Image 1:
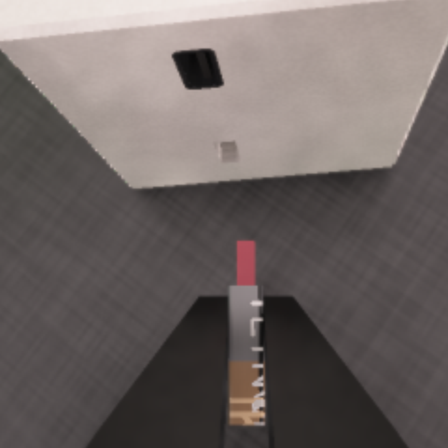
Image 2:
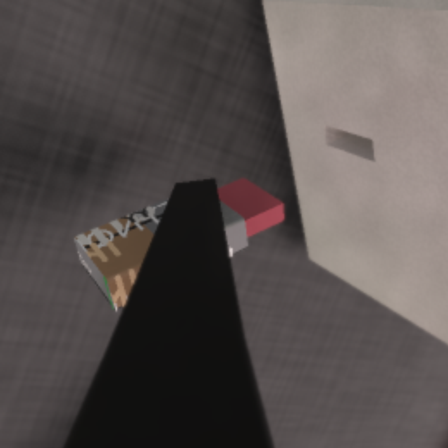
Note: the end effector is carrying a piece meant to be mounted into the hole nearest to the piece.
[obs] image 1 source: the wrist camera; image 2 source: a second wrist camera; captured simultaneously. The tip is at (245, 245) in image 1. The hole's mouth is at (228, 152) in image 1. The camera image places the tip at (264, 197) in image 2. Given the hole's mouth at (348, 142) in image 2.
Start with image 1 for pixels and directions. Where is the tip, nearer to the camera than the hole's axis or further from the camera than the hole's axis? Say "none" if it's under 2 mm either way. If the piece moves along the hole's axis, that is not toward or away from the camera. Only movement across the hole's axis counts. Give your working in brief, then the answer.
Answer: Image 1: tip at (245, 245), hole at (228, 152)
Image 2: tip at (264, 197), hole at (348, 142)
Let g be the gap along the axis, d the offset away from image 1's camera, and s the offset to the right in image 1
s ≈ 2.7 mm
In image 1 it looks 20.8 mm out along the axis: 0.94 g + 0.33 d = 20.8
In image 2 it looks 2.3 mm across the axis (down is positive): -0.58 d + 0.81 s = 2.3
Solving: g = 22.2 mm, d = -0.2 mm
Answer: none

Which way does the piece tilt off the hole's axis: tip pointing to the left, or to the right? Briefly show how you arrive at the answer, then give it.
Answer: Tip at (245, 245)
30 mm back along its center line: (246, 389)
If it were straight, that would be at (254, 389)
The difference has a component of 8.3 px to the left
At about 4.83 px/mm, that's 8.3 / 4.83 = 1.7 mm
Its tail end leans asin(1.7 / 30) = 3° that way, so its tip points to the right
Answer: right
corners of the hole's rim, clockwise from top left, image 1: (213, 143), (235, 141), (241, 161), (221, 163)
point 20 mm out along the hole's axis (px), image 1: (232, 237)
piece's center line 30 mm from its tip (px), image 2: (125, 258)
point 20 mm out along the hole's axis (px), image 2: (270, 181)
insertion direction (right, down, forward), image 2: [0.84, -0.42, 0.34]
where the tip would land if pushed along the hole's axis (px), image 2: (349, 154)
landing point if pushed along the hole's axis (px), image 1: (239, 151)
